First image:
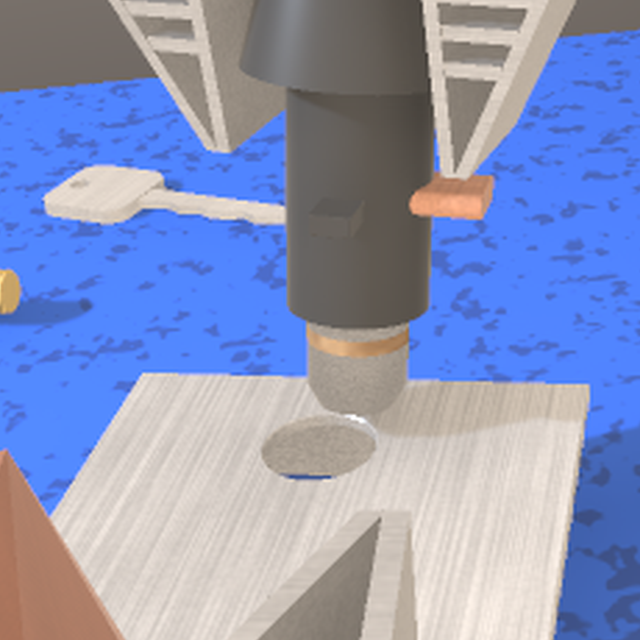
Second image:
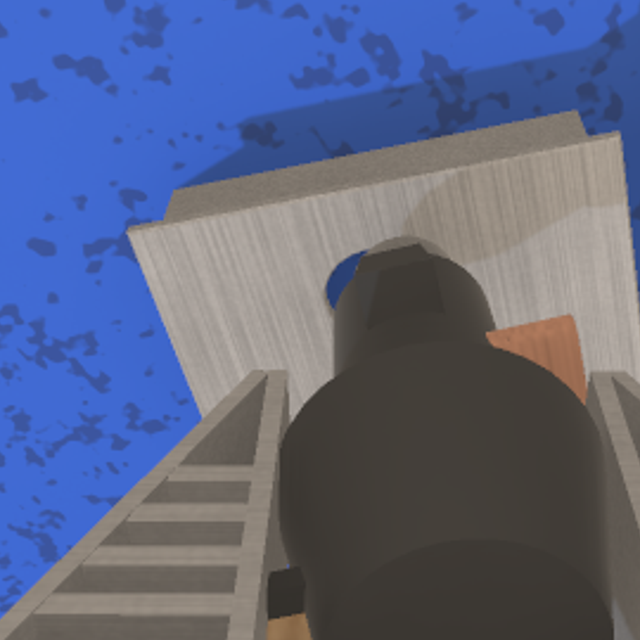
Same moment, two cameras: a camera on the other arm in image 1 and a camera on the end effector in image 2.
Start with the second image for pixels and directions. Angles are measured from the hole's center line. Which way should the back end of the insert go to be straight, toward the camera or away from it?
Away from the camera, by 9°.

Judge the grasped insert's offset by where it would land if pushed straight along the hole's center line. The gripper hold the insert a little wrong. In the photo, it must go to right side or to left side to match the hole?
Left side

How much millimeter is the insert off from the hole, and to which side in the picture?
3 mm to the right

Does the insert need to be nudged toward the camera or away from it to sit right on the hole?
Away from it

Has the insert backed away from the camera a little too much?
No

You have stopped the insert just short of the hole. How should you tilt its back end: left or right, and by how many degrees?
Left, 3°

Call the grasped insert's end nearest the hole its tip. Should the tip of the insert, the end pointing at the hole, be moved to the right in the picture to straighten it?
Yes

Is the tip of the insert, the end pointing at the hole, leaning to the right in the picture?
No
